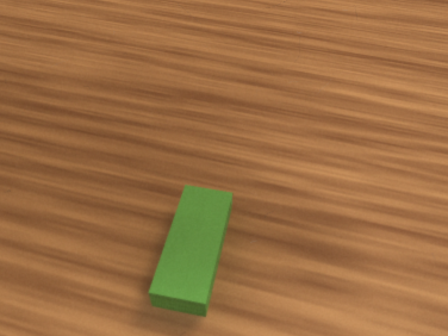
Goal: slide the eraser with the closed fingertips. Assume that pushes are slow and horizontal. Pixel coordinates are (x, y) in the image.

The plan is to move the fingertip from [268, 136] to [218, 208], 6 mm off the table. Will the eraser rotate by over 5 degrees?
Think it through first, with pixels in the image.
In the image, it goes mostly down.
The center of mass is at [194, 246].
The push's line passes through the center of mass.
Pushing down, through the center of mass, slides it with almost no turn.
Answer: No
